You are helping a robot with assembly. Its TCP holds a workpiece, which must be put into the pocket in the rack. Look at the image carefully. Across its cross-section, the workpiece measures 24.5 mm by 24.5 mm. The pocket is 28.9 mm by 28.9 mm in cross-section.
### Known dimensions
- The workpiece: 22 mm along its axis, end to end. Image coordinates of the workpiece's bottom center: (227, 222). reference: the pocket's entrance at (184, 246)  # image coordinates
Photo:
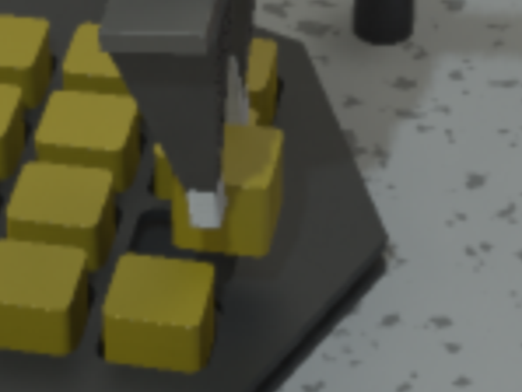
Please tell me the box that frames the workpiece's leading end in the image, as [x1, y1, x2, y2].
[170, 187, 283, 258]
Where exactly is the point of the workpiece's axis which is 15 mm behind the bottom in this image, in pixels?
(227, 176)
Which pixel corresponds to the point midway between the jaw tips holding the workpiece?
(221, 168)
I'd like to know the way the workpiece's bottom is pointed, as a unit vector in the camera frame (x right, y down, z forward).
[0.09, 0.78, 0.62]
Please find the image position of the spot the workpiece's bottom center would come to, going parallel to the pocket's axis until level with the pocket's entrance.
(227, 269)
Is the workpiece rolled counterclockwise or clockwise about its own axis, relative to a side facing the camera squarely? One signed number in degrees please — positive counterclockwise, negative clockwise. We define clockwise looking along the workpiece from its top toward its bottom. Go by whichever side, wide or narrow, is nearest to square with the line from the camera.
-10
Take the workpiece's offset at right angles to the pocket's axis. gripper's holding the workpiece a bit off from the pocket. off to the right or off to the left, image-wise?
to the right
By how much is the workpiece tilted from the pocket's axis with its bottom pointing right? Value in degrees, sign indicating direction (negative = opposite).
0
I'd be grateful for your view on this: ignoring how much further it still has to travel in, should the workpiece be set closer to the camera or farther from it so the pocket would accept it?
farther
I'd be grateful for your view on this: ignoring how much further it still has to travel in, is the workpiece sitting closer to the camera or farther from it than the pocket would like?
closer
